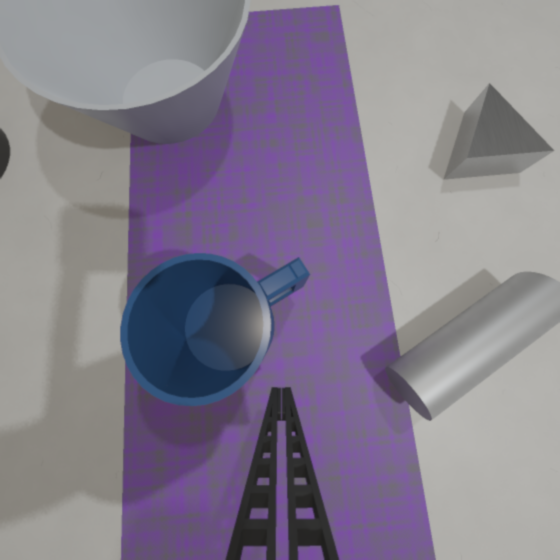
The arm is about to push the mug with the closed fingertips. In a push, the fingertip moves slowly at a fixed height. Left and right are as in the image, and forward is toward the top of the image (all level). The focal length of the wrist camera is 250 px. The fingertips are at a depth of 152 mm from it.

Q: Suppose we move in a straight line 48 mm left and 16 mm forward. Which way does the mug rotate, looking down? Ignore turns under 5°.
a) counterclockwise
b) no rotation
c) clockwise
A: c

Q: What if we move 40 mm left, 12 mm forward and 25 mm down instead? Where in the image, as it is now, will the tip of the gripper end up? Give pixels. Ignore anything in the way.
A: (225, 364)

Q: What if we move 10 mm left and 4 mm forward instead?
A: (264, 384)

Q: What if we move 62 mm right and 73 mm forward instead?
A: (374, 272)

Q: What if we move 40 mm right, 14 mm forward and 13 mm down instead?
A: (341, 363)

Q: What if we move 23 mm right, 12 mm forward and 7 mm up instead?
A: (320, 373)

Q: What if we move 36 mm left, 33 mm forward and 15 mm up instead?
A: (218, 335)
